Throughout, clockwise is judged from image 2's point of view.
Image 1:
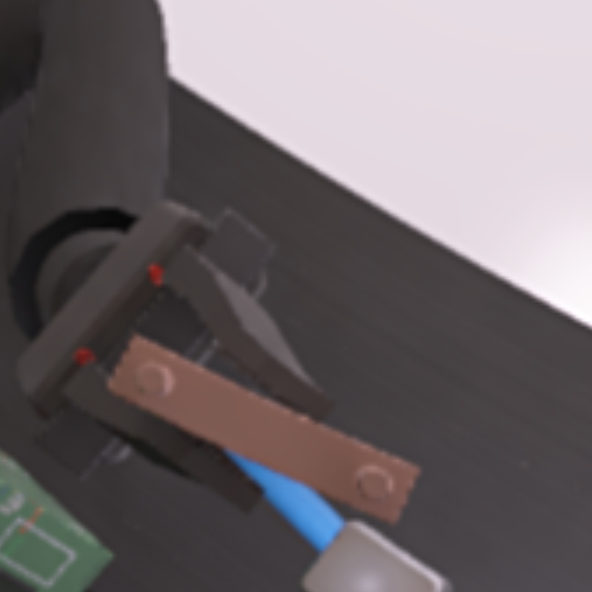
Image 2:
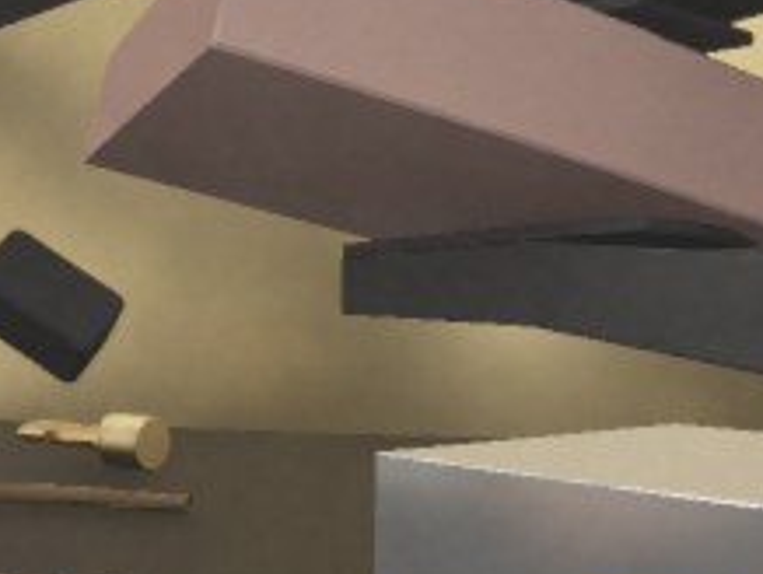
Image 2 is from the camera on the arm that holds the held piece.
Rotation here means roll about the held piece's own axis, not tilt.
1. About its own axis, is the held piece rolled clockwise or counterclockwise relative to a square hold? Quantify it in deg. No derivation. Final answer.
13° clockwise
